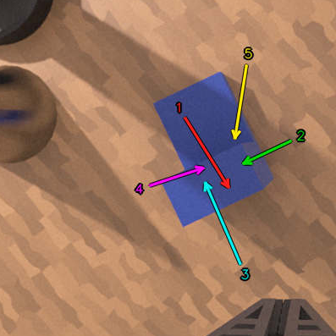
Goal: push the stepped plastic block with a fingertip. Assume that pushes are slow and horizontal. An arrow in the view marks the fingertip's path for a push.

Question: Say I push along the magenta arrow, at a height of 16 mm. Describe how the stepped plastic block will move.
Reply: It slides along with almost no turn.
